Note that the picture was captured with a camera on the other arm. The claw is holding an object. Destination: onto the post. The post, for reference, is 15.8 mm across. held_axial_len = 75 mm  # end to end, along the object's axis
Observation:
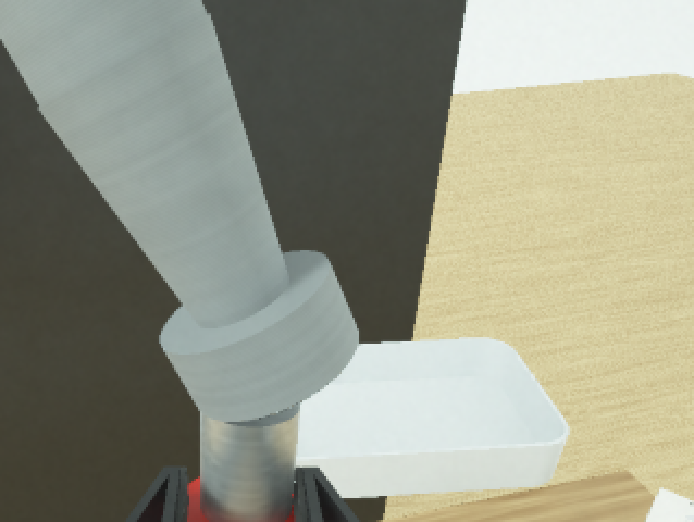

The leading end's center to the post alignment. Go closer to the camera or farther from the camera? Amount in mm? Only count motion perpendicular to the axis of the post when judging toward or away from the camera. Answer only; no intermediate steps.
0.4 mm closer
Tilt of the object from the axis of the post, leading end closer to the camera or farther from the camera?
Farther
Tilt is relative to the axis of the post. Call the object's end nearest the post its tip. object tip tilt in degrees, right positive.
27
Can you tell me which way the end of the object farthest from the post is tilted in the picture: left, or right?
Left
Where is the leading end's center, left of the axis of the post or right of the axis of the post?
Right
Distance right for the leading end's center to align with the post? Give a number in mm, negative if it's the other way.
-3.6
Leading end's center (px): (275, 366)
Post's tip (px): (250, 401)
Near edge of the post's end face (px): (248, 427)
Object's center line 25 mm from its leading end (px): (201, 218)
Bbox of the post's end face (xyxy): [200, 378, 300, 427]
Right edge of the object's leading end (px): (359, 334)
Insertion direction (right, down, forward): [-0.03, 0.88, 0.47]
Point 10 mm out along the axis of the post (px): (253, 342)
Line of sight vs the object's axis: 63°
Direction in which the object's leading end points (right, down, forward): [0.43, 0.78, 0.45]
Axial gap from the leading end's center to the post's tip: 6.1 mm
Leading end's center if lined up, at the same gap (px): (252, 366)
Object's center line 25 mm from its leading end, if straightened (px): (286, 199)
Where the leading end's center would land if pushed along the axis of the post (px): (273, 401)
